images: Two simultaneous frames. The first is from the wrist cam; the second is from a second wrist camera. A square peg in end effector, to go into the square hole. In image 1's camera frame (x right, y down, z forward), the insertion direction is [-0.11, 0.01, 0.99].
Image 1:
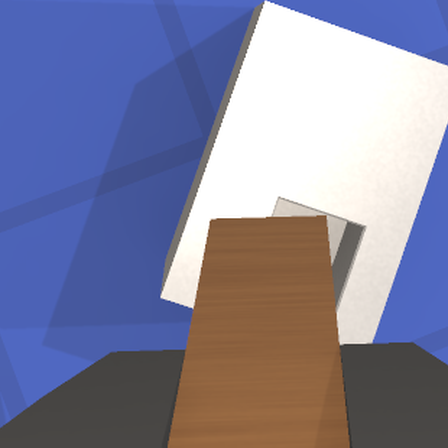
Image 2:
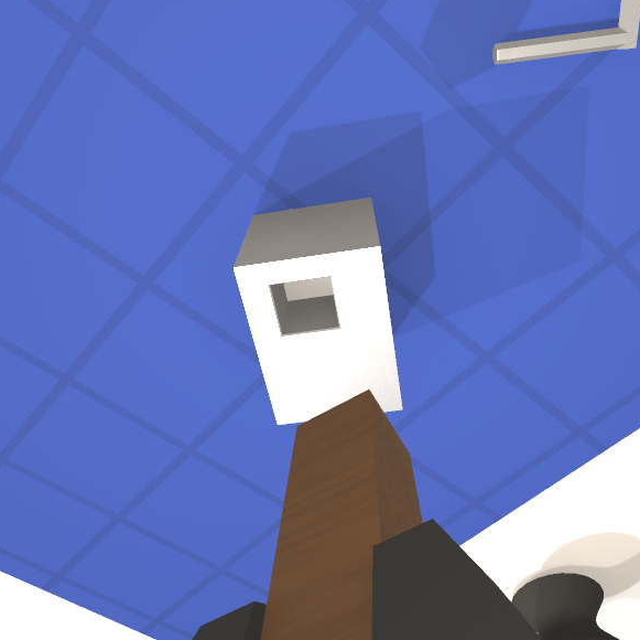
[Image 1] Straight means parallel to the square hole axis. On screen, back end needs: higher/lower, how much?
Higher, 12°
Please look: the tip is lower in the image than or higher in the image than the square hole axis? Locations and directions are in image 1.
higher
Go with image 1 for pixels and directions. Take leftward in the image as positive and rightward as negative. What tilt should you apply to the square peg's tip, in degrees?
5°
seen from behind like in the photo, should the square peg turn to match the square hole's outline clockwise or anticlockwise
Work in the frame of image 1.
clockwise
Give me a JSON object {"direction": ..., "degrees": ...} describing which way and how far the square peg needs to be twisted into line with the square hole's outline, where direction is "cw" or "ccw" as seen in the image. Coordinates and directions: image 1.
{"direction": "cw", "degrees": 21}
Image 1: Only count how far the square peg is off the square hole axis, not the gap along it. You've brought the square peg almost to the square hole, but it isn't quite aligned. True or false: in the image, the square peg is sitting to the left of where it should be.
True
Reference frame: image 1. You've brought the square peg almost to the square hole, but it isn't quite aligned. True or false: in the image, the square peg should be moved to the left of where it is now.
False
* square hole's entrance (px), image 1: (307, 256)
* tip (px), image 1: (270, 271)
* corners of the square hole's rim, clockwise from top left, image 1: (279, 198), (364, 227), (334, 313), (249, 285)
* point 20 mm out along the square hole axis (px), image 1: (320, 281)
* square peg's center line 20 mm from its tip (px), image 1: (267, 345)
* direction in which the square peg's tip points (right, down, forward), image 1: [-0.03, -0.19, 0.98]
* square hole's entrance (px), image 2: (305, 307)
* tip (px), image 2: (353, 440)
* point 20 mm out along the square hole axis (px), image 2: (300, 358)
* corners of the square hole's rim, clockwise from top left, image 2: (269, 285), (330, 277), (339, 327), (282, 335)
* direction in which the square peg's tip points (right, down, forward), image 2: [0.03, -0.23, 0.97]
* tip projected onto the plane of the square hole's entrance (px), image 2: (348, 310)
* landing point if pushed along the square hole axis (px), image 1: (253, 220)
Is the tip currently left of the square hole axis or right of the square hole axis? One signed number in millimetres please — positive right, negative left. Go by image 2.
10.6
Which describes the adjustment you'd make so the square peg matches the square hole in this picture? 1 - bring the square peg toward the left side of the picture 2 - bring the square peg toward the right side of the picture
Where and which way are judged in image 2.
1
